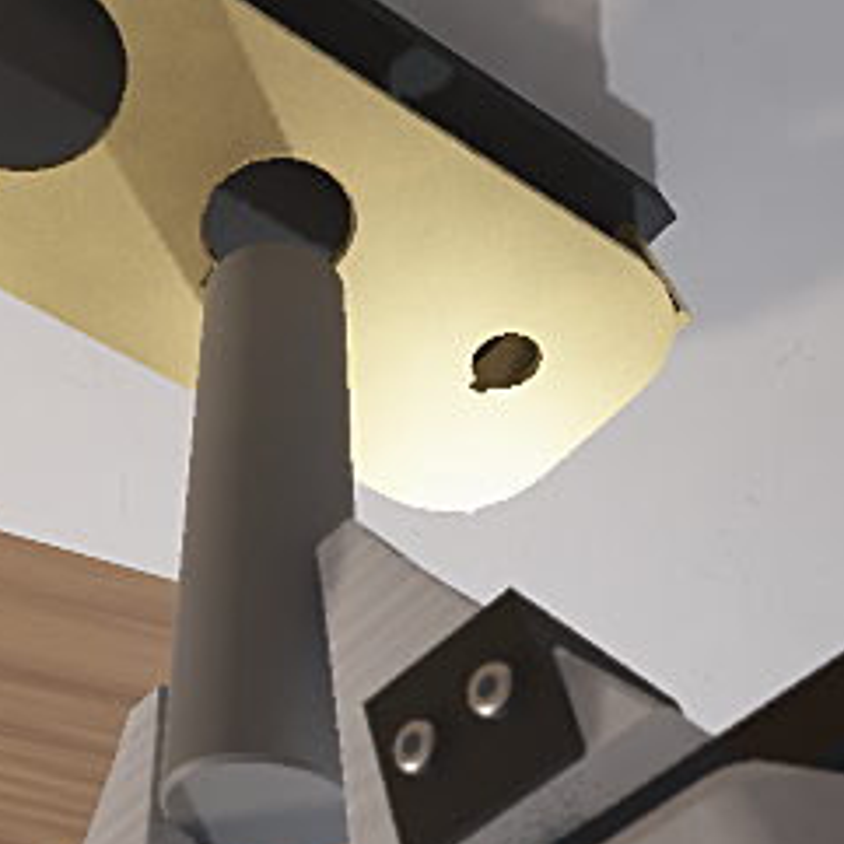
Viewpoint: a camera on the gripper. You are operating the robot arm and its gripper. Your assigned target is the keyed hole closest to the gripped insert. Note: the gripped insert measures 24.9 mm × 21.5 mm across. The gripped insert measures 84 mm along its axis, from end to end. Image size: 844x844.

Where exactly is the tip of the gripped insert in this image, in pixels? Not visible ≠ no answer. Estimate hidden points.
x=274, y=294

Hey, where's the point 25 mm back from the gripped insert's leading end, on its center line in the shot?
x=271, y=408

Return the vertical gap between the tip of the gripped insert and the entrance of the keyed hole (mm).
3.5

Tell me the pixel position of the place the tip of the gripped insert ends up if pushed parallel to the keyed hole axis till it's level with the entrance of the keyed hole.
x=272, y=282

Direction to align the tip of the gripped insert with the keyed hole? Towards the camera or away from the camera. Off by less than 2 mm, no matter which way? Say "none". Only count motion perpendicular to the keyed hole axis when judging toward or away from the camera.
Towards

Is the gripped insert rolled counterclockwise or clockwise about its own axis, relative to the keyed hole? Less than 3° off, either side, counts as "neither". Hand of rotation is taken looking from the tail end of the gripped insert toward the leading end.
Counterclockwise

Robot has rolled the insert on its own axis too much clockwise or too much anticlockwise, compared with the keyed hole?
anticlockwise

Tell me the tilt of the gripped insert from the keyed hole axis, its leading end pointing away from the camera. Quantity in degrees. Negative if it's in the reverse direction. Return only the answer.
-6

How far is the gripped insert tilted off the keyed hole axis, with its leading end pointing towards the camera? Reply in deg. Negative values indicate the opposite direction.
6

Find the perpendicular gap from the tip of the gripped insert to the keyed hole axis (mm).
10.2

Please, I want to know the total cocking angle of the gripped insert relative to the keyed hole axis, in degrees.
8
